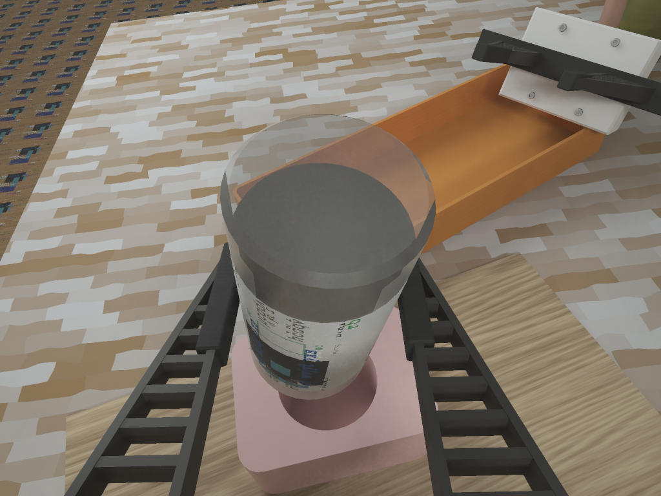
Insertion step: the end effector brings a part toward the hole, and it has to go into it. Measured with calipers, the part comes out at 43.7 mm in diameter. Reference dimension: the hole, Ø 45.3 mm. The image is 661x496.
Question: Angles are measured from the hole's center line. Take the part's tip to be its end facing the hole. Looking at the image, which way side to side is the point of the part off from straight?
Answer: Left
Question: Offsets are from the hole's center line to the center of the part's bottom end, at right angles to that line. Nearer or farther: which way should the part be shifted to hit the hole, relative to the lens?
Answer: Farther
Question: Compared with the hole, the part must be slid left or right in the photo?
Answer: Right
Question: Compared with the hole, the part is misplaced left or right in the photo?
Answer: Left
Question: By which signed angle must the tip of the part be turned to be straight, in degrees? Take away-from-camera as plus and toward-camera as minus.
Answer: -12°
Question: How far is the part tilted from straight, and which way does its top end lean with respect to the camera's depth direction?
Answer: 12 degrees, top end toward the camera
